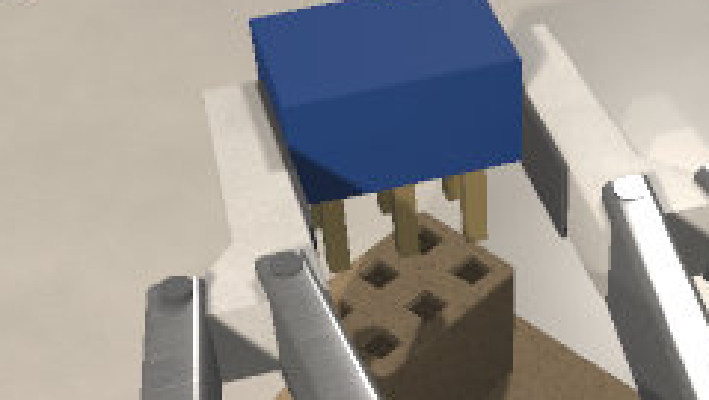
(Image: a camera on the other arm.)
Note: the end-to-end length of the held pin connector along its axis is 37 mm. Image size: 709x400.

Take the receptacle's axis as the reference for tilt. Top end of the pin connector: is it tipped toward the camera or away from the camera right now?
away
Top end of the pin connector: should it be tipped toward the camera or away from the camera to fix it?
toward
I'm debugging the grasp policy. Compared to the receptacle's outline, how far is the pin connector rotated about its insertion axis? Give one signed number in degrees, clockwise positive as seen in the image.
32°
